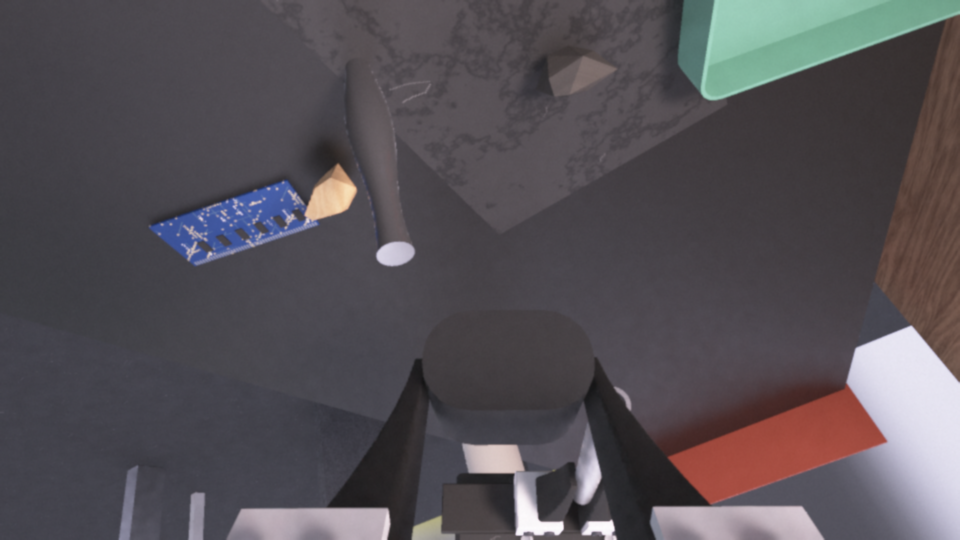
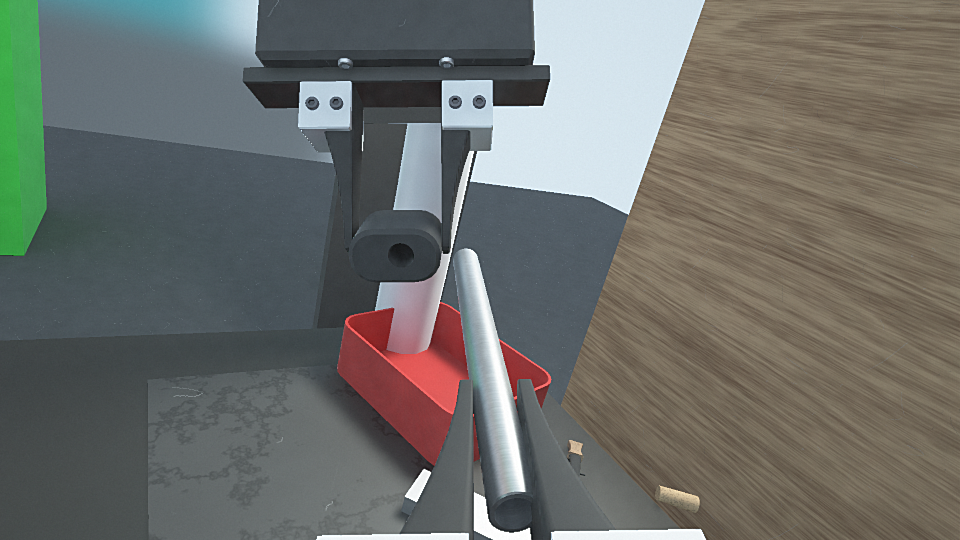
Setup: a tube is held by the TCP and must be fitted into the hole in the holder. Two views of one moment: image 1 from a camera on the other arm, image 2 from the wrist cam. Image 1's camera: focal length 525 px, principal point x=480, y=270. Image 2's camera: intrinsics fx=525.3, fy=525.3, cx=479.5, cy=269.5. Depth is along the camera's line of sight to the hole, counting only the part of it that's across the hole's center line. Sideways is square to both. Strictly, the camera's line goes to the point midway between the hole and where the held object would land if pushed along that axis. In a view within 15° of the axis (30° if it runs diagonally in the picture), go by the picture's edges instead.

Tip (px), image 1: x=611, y=404
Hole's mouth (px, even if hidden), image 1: x=515, y=405
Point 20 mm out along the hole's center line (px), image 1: x=511, y=432
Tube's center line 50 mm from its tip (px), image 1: x=592, y=461
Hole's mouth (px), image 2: x=400, y=255
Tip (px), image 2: x=465, y=260
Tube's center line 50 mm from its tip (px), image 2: x=481, y=340
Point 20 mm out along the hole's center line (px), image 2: x=392, y=280
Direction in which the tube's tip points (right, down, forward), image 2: [-0.10, -0.38, 0.92]
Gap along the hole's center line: 2.5 mm
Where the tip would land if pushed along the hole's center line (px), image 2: x=465, y=257
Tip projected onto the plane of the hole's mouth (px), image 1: x=614, y=400
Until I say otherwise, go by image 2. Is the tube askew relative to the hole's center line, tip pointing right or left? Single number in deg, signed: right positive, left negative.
-5
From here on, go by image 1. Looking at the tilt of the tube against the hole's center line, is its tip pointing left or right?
Left
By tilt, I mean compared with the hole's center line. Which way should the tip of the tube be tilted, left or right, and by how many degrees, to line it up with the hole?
Right, 4 degrees
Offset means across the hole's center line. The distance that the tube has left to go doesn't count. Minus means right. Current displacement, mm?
-18.4 mm
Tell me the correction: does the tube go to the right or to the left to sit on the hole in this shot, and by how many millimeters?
To the left, 18.4 millimeters
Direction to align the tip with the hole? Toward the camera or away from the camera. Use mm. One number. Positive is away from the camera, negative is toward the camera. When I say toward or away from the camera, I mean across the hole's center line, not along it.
-9.1
